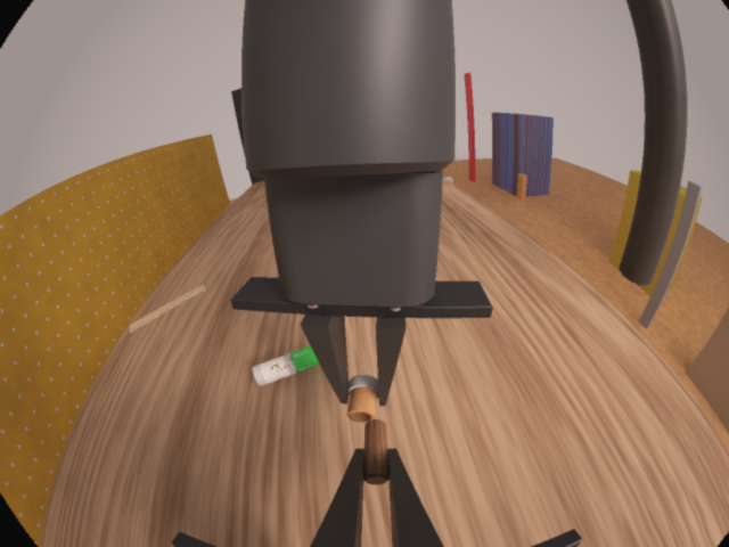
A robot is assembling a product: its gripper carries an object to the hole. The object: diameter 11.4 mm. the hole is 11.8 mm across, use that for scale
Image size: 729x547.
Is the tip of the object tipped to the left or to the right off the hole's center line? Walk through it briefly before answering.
Tip at [375, 424]
30 mm back along its center line: [376, 473]
If it were straight, that would be at [371, 477]
The difference has a component of 3.7 px to the right
At about 2.21 px/mm, that's 3.7 / 2.21 = 1.7 mm
Its rear end leans asin(1.7 / 30) = 3° that way, so its tip points to the left
=> Left
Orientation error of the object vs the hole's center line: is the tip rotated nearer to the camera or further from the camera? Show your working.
If it were straight, the object would be seen about 65° from end-on
It's seen about 53° from end-on
Its rear end leans 65 - 53 = 12° nearer to the camera, so its tip points further from the camera
=> Further
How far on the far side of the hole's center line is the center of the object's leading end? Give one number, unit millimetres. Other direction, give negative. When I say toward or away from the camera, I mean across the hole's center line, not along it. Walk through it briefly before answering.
Tip at [375, 424], hole at [361, 417]
Gap along the axis ≈ 8.0 mm
Pushed straight in, it lands at [376, 411]
Its miss has a component of 7.0 px nearer to the camera
Scale that way ≈ 0.79 px/mm
Offset = 7.0 / 0.79 = 8.9 mm
=> -8.9
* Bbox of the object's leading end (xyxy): [367, 419, 384, 429]
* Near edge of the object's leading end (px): [376, 419]
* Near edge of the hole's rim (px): [361, 412]
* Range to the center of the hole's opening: 16.0 cm
